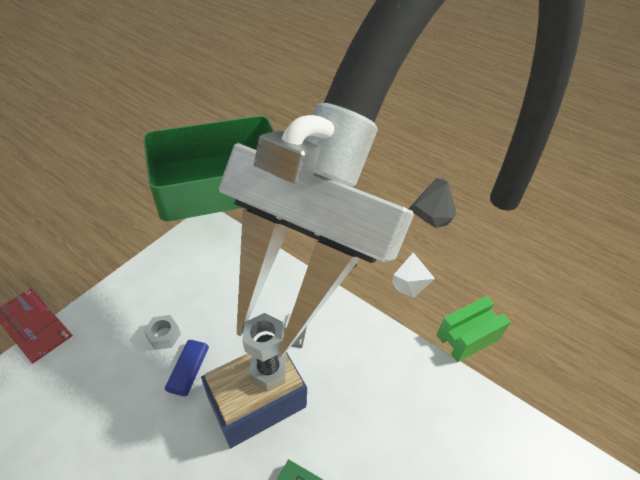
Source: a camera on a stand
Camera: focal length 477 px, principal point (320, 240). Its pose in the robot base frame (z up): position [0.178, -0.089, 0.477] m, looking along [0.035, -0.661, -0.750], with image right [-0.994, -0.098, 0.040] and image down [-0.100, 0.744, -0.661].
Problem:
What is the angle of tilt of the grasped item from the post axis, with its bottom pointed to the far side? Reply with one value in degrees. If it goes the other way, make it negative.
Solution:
-2
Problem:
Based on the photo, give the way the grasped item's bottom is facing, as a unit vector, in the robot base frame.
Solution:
[-0.06, 0.02, -1.00]
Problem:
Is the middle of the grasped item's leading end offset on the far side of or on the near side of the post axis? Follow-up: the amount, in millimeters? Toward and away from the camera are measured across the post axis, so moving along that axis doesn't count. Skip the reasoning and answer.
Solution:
0.3 mm to the far side
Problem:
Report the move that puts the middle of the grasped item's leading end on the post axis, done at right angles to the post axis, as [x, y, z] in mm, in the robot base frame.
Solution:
[-1.1, 0.0, 0.0]
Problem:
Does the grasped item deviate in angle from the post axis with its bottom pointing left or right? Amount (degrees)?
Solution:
3° right
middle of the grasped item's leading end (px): (264, 342)
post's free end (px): (266, 343)
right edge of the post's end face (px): (276, 342)
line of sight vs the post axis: 29°
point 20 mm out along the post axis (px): (265, 331)
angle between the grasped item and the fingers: 45°
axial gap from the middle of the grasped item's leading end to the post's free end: 2.4 mm
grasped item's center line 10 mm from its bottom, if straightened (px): (264, 336)
